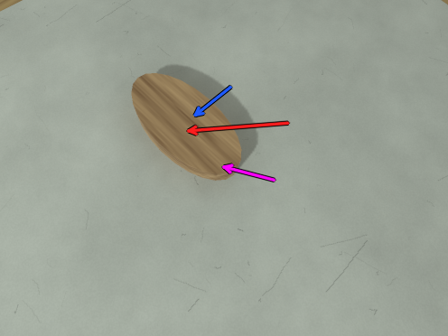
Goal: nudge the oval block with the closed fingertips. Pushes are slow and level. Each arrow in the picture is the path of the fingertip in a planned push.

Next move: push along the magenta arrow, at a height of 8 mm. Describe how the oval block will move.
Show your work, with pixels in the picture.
The push goes from (274, 179) to (224, 167).
In the picture, it goes mostly left.
The center of mass is at (184, 125).
The push's line passes below the center of mass.
Pushing left, below the center of mass, turns it clockwise.
Answer: It slides, and turns clockwise by about 15° (seen from above).
